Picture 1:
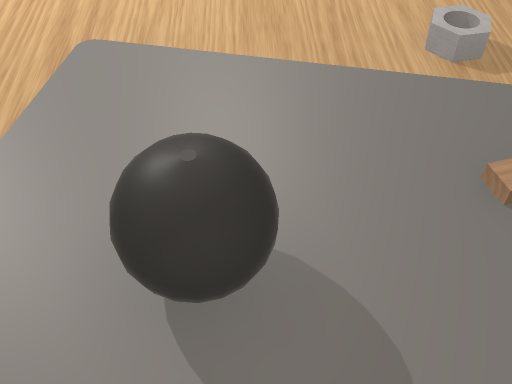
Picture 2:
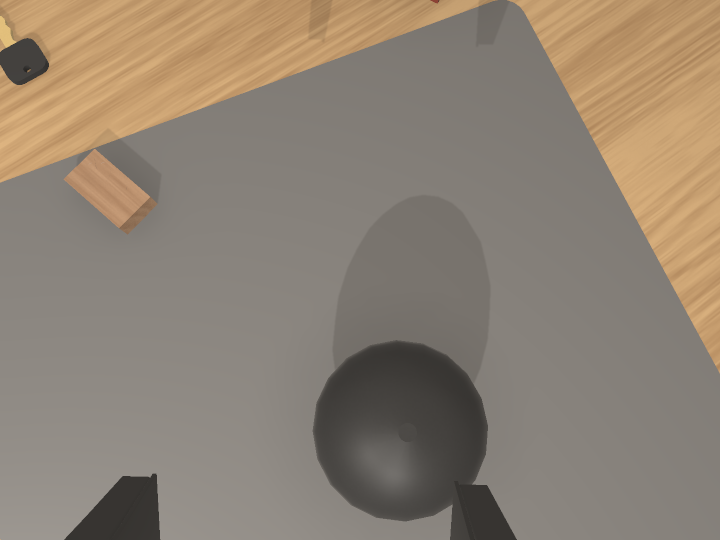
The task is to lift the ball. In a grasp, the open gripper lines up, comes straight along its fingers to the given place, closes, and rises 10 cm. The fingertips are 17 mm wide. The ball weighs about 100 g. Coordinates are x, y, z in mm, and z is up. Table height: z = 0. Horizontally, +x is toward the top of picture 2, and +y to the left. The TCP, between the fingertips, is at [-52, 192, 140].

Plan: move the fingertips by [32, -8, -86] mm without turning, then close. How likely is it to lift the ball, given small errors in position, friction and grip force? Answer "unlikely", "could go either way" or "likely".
unlikely
